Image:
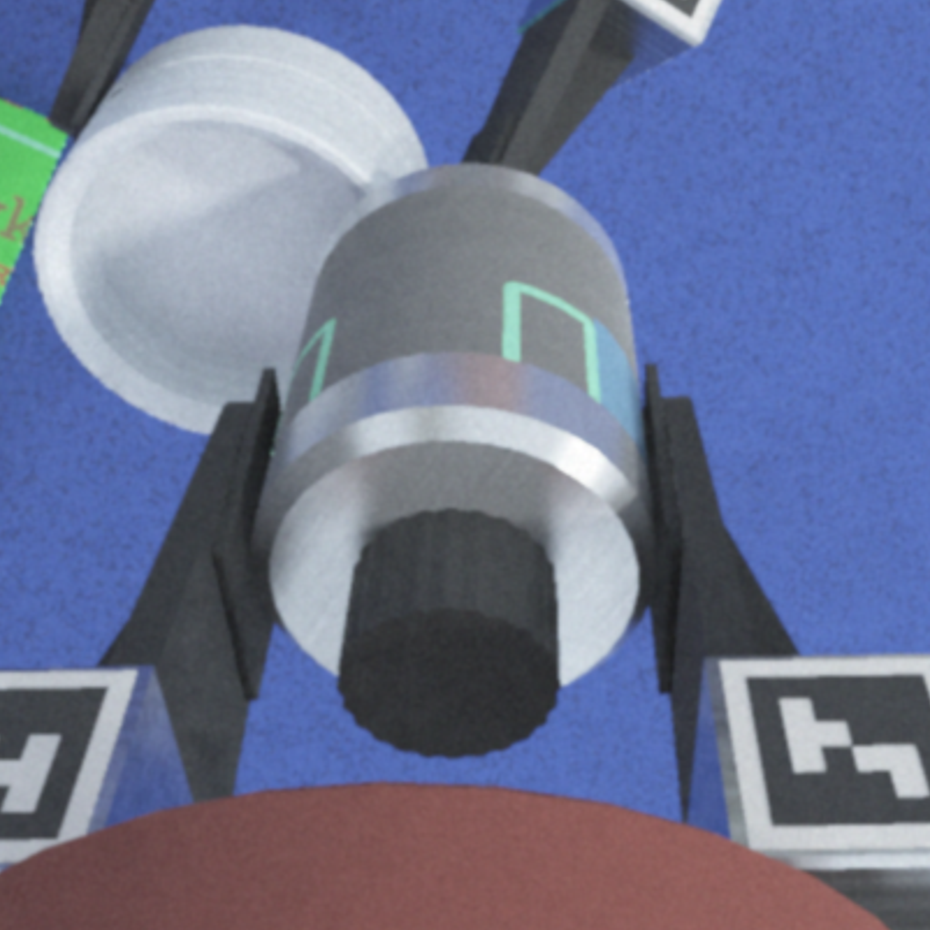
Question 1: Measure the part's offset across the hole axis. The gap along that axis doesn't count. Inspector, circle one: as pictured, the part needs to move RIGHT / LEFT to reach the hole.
Left
